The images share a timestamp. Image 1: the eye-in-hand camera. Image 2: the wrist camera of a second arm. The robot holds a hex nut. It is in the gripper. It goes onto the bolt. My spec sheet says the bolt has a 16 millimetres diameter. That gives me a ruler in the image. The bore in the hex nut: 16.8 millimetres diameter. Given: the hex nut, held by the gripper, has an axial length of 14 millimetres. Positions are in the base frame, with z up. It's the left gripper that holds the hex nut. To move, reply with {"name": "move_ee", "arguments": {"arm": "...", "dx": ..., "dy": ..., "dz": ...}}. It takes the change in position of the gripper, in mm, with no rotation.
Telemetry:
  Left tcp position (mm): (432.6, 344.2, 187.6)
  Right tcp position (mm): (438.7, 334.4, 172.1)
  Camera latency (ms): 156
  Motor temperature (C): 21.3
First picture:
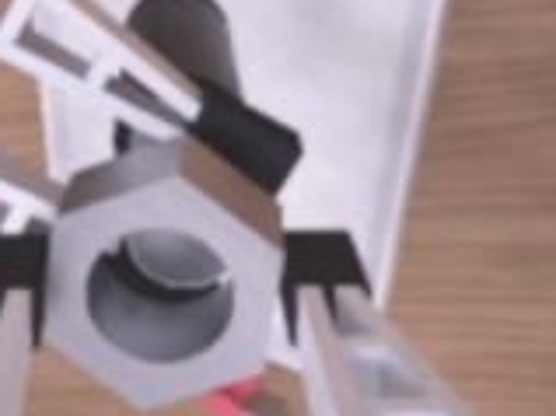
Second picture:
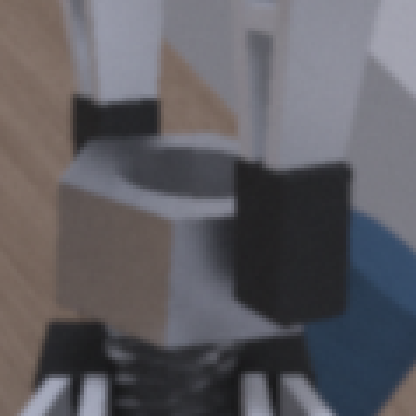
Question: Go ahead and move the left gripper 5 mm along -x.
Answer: {"name": "move_ee", "arguments": {"arm": "left", "dx": -5.0, "dy": 0.0, "dz": 0.0}}
